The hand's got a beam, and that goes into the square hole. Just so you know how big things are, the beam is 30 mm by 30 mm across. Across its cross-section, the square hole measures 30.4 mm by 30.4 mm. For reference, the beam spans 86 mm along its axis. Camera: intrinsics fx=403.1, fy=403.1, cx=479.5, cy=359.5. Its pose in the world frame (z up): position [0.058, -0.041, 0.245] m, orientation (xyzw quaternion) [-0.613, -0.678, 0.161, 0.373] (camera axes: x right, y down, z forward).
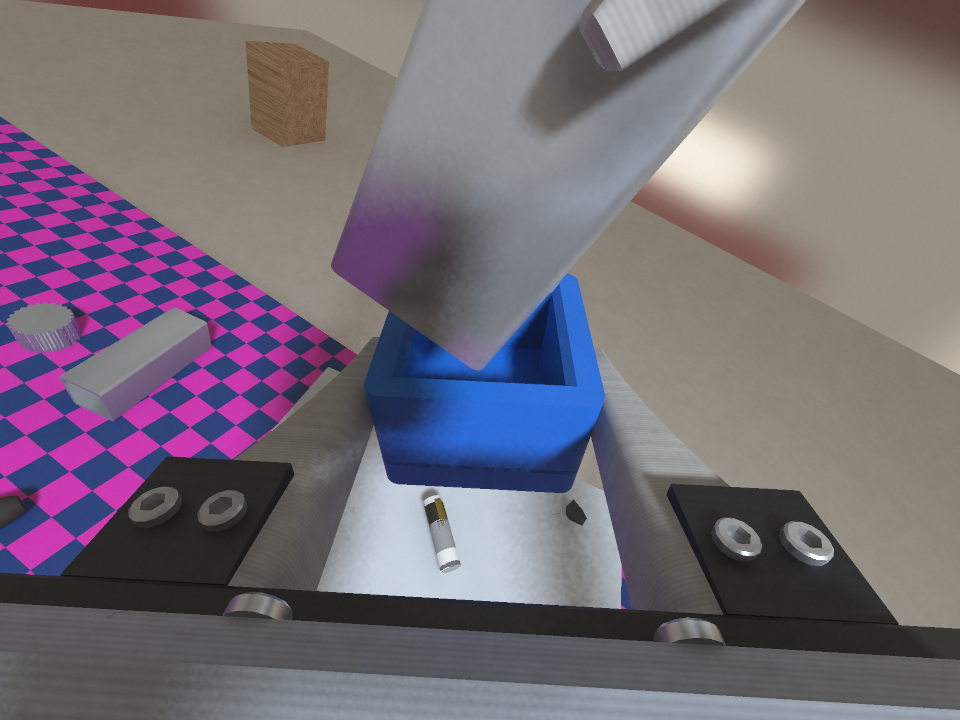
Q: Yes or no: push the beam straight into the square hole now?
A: No. Swing the beam's tail end 28 deg to the left and 4 deg further from the camera, pivoting on its tip. Twist it 17 deg anticlockwise, as seen from its tail end. Move the beam 9.4 mm to the right and 1.7 mm further from the camera. Then push it straight in.
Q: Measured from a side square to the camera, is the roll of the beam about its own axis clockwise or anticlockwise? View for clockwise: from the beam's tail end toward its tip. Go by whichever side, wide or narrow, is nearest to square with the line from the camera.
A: Clockwise
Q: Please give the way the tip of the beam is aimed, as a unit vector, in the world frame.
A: [-0.04, -0.21, -0.98]
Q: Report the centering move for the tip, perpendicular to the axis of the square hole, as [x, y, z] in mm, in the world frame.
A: [-1.7, 9.1, 2.6]
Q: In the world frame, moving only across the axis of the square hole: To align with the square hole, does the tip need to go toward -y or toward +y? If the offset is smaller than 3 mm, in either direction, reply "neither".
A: +y
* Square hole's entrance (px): (487, 323)
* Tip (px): (440, 282)
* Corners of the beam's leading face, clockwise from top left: (324, 265), (408, 210), (521, 293), (480, 375)
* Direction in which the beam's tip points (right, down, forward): [-0.50, 0.59, 0.64]
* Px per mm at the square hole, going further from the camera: 3.0
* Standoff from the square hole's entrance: 11.3 mm
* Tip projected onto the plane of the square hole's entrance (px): (442, 328)
